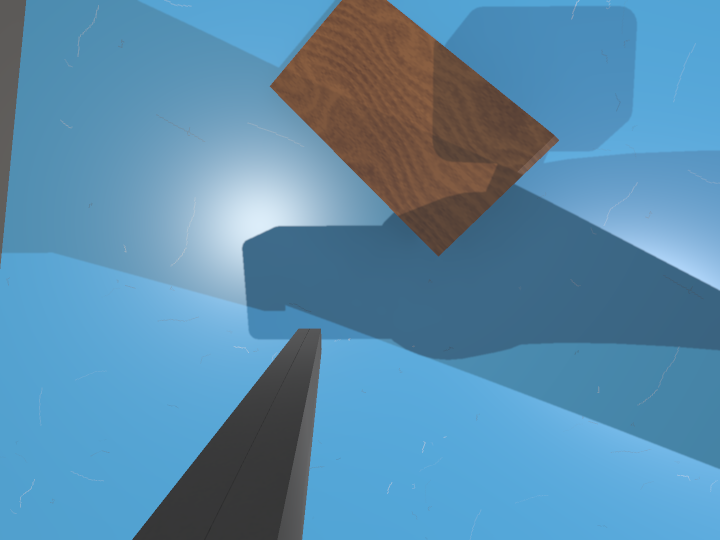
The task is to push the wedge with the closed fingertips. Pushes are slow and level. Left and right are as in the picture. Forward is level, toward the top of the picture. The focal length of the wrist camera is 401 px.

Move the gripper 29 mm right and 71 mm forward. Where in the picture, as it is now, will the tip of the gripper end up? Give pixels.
(388, 147)

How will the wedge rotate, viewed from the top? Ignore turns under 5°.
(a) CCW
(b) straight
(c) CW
c

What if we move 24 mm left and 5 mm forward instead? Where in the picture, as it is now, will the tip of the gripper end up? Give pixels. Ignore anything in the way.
(249, 325)

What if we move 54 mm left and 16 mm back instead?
(178, 373)

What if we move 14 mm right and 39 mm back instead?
(346, 426)

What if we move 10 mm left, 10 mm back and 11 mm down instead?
(290, 348)

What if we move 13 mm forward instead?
(309, 306)

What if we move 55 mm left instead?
(170, 336)
